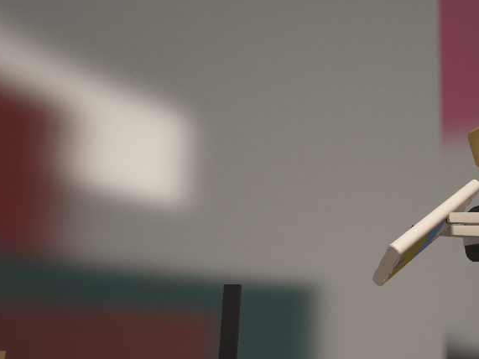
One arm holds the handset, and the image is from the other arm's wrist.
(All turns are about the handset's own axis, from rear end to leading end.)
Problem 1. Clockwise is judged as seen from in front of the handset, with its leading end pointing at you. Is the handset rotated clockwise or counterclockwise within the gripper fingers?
counterclockwise
